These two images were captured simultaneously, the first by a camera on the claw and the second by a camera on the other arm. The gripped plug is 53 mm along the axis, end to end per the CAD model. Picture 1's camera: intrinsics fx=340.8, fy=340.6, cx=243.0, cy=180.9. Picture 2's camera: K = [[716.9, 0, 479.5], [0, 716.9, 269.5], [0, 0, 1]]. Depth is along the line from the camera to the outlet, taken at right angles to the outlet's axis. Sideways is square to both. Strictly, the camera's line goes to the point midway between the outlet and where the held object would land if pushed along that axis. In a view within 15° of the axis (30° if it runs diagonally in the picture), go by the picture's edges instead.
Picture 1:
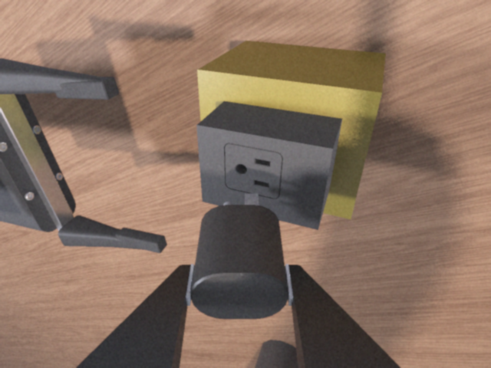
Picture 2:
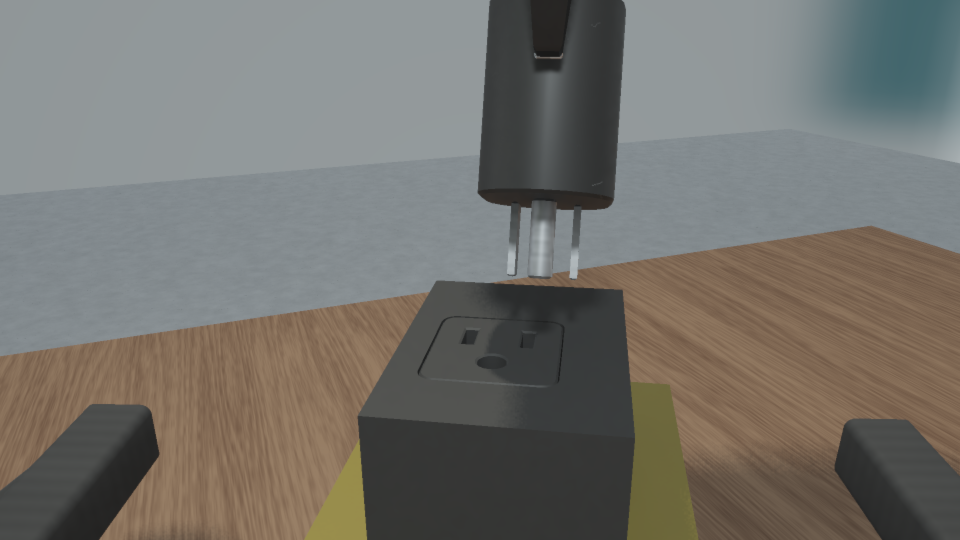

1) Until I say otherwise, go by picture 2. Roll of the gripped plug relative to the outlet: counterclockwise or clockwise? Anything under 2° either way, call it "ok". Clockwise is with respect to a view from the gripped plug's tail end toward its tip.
ok

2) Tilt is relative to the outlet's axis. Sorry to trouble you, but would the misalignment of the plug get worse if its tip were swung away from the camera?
No

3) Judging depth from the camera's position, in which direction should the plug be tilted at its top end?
Toward the camera's position

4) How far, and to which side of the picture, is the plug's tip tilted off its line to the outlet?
3° to the left

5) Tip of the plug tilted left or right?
Left

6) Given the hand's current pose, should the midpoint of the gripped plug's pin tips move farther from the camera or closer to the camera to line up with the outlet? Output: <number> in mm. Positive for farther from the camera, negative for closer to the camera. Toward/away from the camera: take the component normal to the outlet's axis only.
1.0

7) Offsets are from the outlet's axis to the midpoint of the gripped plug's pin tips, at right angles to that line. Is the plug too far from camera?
No

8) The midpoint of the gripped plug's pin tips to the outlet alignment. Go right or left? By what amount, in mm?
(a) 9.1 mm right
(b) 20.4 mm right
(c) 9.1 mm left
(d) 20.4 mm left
c

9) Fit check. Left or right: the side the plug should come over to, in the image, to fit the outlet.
Left
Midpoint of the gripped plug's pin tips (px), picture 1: (240, 204)
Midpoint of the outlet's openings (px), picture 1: (252, 171)
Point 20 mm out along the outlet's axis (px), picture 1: (237, 193)
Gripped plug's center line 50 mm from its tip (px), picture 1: (239, 292)
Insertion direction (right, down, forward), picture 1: [0.35, -0.53, 0.78]
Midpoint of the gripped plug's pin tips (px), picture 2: (541, 278)
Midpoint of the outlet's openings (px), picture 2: (495, 348)
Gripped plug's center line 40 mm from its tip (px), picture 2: (553, 78)
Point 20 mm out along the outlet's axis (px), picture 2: (495, 258)
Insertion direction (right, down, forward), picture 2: [0.01, 0.94, 0.35]
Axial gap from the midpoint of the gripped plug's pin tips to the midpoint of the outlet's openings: 16.2 mm
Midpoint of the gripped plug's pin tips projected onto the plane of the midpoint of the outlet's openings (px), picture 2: (539, 351)
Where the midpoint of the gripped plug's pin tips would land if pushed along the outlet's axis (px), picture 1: (251, 186)

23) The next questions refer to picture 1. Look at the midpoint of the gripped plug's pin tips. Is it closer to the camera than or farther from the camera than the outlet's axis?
Farther

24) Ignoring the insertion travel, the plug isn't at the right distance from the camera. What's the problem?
It's too far from the camera.
